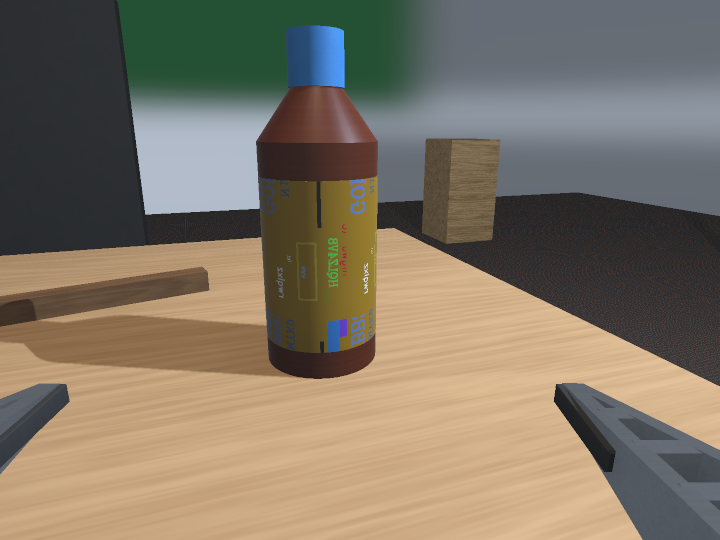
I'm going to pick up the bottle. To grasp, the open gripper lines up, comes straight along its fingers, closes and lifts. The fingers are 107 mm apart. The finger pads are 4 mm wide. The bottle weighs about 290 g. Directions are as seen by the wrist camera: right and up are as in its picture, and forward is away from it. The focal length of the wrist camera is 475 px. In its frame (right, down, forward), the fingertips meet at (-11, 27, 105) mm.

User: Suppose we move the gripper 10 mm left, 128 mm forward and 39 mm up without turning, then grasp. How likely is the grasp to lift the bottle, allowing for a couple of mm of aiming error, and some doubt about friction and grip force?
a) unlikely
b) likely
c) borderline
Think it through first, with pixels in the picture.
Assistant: Open fingertips: (209, 245) and (428, 245)
Their height above the table: 71 mm
Way in: clear.
The fingers overlap it by 5 mm from their tips.
They only catch its edge, so the first finger pushes it aside.
Answer: a

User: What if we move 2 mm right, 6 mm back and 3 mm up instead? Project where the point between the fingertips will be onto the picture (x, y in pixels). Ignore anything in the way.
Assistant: (318, 387)

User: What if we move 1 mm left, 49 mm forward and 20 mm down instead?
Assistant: (325, 415)

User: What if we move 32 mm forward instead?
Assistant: (323, 363)

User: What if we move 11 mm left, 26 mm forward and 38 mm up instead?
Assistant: (282, 231)

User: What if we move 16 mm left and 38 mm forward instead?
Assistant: (271, 359)

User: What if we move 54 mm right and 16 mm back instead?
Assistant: (590, 414)

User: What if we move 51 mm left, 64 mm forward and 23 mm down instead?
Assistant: (187, 411)

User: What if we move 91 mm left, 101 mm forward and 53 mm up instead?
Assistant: (125, 209)
